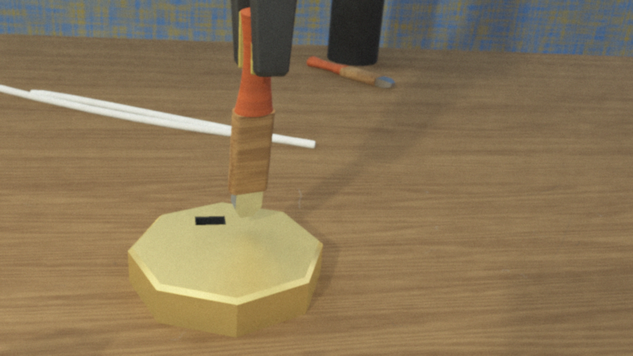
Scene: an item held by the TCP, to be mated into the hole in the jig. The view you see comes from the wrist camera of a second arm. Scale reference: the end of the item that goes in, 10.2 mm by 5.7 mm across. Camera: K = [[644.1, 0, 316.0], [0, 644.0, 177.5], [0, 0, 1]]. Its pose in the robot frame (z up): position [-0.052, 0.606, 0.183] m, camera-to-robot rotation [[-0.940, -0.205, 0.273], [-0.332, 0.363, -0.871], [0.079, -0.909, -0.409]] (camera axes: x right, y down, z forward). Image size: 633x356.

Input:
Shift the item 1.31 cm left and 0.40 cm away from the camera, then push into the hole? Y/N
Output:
No. Swing the item's upper end 11° away from the camera, pivoting on its leading end. Twist it 13° clockwise, as seen from its upper end. Then make that move, and push it straight in.
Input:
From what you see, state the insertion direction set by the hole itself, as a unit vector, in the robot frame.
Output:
[0.00, 0.00, -1.00]
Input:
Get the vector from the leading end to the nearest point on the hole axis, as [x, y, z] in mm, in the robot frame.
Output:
[13.5, 2.2, 0.0]
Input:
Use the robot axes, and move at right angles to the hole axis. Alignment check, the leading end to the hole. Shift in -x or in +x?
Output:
+x
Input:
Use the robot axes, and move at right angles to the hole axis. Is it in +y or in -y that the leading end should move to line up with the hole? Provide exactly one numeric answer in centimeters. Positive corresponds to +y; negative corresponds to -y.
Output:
0.22
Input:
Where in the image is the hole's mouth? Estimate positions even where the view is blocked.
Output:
(210, 220)
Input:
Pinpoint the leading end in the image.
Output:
(245, 214)
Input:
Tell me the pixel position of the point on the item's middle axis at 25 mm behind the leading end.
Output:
(249, 159)
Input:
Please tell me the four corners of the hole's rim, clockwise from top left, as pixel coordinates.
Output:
(195, 217), (223, 216), (224, 224), (196, 224)
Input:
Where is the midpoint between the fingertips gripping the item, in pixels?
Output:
(260, 70)
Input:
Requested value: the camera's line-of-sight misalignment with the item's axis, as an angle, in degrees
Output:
51°
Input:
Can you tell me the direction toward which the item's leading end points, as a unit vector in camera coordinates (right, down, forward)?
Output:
[-0.13, 0.81, 0.57]
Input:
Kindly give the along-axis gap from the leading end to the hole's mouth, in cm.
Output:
0.49 cm
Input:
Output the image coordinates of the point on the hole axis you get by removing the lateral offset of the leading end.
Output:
(210, 209)
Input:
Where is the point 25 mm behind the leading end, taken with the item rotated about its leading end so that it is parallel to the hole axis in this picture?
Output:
(247, 153)
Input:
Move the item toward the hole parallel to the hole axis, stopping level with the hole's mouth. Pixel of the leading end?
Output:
(244, 226)
